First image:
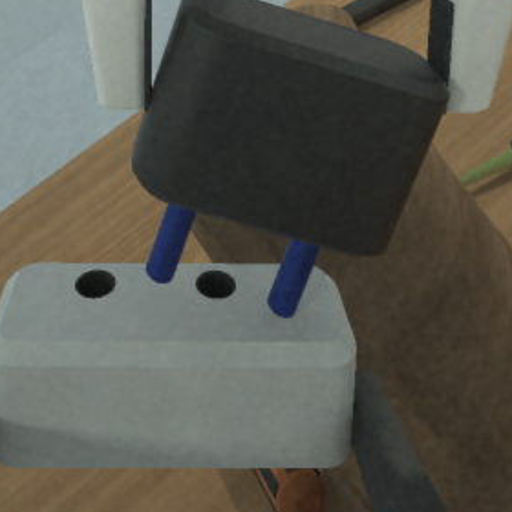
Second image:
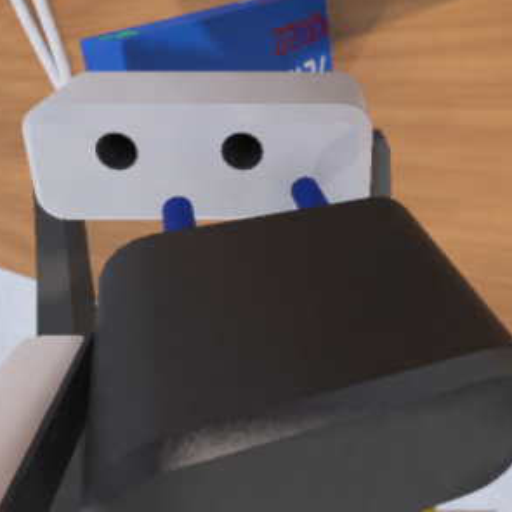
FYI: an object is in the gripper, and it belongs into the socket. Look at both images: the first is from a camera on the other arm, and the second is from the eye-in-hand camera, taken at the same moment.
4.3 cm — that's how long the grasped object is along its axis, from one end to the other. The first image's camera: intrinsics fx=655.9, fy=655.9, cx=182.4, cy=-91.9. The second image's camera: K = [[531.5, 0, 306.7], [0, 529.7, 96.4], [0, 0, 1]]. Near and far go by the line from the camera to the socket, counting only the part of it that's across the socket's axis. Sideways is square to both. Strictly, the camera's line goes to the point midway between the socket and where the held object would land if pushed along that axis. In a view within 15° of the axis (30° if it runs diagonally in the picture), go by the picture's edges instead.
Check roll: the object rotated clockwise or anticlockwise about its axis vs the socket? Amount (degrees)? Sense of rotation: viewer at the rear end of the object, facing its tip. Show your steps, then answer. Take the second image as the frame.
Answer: Across its tip, its midline runs from [162, 209] to [316, 185]
Matched to the socket, that would run from [162, 209] to [316, 185]
So it's rolled about 0°
So: 0 degrees

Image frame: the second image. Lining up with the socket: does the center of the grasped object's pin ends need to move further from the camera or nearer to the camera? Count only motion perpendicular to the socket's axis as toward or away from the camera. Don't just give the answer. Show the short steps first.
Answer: The second image: tip at [242, 197], socket at [179, 151]
The first image: tip at [219, 291], socket at [155, 284]
Let g be the gap along the axis, d the offset away from the second image's camera, and s the offset to the right in the second image
s ≈ 11.1 mm
In the second image it looks 2.2 mm out along the axis: 0.49 g + 0.86 d - 0.12 s = 2.2
In the first image it looks -1.1 mm out along the axis: 0.79 g - 0.57 d - 0.23 s = -1.1
Solving: g = 3.4 mm, d = 2.2 mm
So: nearer

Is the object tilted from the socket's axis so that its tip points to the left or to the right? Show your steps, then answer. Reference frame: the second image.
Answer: Tip at [242, 197]
30 mm back along its center line: [297, 357]
If it were straight, that would be at [206, 360]
The difference has a component of 85.8 px to the right
At about 10.07 px/mm, that's 85.8 / 10.07 = 8.5 mm
Its rear end leans asin(8.5 / 30) = 16° that way, so its tip points to the left
So: left
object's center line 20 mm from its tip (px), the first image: [263, 174]
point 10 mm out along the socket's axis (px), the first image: [156, 225]
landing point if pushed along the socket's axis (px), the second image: [244, 185]
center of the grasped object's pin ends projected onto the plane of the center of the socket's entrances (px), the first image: [219, 312]

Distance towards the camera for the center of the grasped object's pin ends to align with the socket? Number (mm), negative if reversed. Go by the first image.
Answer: -5.7

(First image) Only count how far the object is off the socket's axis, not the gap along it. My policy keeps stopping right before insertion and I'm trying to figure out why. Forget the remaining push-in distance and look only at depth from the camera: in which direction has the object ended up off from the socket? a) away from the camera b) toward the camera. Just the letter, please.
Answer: b
